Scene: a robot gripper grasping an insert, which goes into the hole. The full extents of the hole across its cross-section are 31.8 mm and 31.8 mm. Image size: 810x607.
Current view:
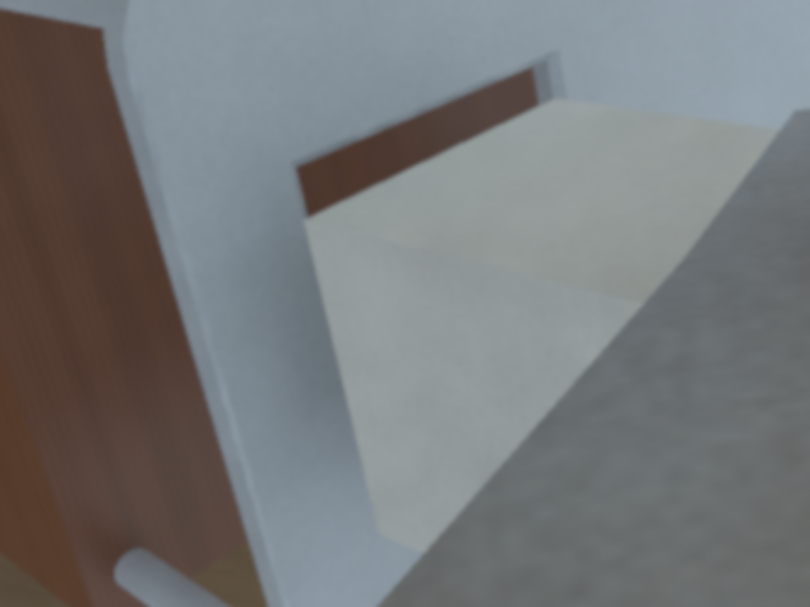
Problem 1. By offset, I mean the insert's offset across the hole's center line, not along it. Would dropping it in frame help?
No
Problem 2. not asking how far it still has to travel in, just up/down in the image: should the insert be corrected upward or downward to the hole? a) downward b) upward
b
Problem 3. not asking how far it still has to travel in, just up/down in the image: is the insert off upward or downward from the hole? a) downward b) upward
a
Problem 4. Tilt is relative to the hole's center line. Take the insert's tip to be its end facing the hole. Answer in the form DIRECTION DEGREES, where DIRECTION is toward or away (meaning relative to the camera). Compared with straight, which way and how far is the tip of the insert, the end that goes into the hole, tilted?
toward 3
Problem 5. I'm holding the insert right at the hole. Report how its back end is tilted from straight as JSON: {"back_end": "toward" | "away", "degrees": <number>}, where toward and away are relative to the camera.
{"back_end": "away", "degrees": 3}
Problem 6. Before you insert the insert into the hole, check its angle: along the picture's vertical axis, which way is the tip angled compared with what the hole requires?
Down
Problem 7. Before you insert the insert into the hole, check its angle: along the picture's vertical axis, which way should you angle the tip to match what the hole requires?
Up
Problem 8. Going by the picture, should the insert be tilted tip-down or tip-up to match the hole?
tip-up
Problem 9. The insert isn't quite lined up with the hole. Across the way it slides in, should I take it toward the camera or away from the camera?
away
